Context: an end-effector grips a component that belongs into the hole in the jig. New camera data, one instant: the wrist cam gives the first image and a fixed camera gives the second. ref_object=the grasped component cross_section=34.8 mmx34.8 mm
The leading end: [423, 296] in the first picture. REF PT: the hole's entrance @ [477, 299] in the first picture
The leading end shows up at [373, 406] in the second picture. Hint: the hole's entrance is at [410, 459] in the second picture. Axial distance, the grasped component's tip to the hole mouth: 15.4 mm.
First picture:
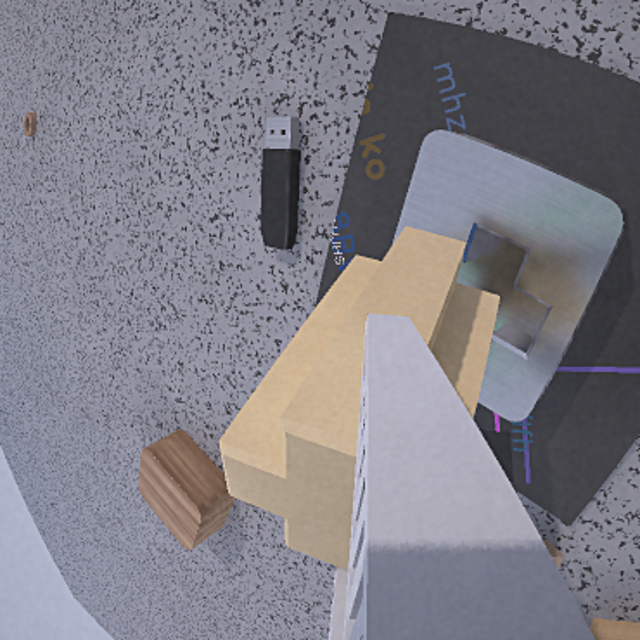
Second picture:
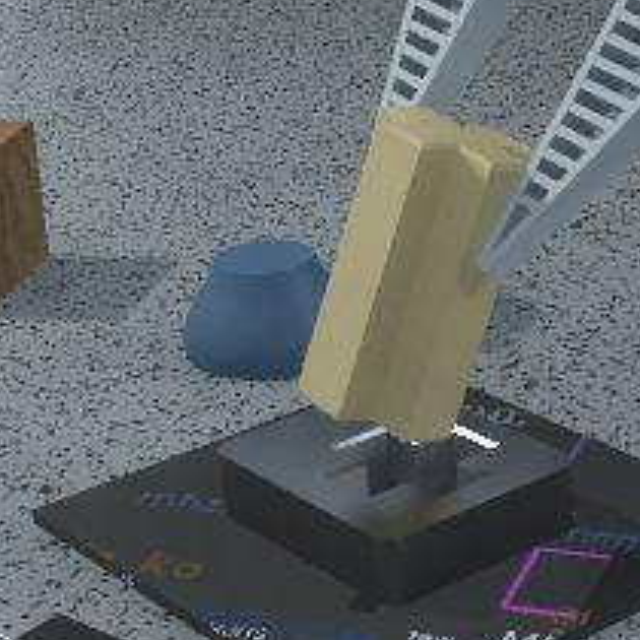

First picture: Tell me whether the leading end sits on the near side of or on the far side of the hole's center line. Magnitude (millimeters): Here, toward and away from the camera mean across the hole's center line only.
5 mm to the far side
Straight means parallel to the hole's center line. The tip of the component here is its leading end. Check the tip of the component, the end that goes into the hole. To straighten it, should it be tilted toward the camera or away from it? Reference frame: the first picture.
Toward the camera
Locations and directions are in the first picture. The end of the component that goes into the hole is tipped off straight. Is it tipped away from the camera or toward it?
away
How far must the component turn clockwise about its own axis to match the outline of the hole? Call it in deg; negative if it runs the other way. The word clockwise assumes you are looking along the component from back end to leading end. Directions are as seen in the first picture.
3
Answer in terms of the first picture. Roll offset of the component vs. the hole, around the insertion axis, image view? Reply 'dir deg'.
ccw 3
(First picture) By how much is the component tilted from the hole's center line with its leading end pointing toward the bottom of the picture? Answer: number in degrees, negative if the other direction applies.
-21
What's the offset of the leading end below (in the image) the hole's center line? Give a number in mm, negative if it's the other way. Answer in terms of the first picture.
-7
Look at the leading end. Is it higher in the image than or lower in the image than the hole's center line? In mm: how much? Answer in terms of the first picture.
7 mm higher
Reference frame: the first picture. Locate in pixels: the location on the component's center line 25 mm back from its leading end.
[394, 358]
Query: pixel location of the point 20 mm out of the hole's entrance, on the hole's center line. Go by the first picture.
[444, 318]
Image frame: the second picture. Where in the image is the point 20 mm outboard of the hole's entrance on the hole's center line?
[403, 375]
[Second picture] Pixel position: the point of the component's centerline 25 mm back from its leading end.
[406, 301]
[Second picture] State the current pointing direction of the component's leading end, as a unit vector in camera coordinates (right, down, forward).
[-0.27, 0.94, 0.20]
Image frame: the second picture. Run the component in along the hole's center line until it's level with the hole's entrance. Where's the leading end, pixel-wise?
[379, 471]
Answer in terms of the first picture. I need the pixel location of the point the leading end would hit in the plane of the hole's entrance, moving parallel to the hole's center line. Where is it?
[449, 283]
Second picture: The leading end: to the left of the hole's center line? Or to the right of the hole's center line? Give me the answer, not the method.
left
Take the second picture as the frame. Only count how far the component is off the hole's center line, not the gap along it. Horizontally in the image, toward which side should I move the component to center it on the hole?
The right.
